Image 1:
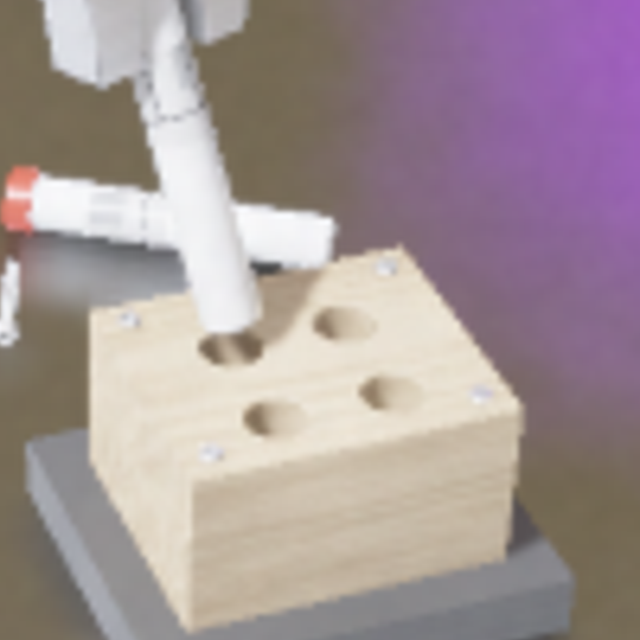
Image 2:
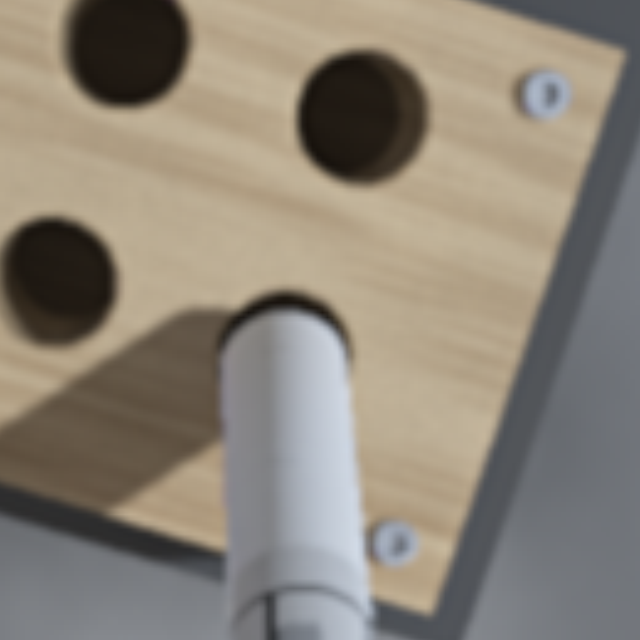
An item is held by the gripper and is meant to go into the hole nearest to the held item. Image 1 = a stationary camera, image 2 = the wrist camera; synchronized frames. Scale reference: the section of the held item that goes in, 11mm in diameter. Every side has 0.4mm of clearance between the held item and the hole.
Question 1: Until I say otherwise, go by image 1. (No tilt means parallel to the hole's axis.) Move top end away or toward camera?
toward

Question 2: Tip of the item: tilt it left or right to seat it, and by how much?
Left by 17°

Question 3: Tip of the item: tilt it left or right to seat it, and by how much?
Left by 17°

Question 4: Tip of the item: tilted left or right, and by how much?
Right by 17°
